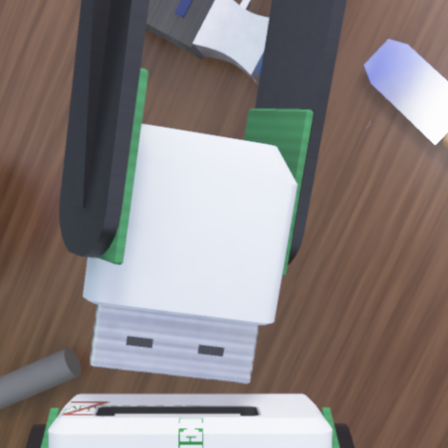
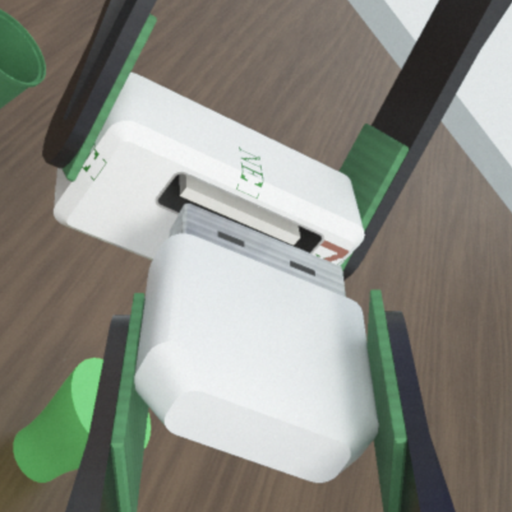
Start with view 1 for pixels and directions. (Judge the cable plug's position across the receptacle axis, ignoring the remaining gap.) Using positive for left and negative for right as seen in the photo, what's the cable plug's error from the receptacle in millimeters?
+1.5 mm
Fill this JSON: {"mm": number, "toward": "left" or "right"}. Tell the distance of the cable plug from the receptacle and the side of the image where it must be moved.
{"mm": 1.5, "toward": "right"}
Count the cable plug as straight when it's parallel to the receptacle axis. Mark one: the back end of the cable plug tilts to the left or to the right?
right
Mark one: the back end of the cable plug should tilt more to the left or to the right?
left
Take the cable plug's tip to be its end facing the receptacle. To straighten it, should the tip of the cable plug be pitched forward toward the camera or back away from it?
The tip should be pitched forward toward the camera.
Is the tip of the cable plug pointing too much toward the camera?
No
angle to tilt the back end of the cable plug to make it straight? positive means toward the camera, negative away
-4°
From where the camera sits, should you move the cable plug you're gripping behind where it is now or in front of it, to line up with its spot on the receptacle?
Behind
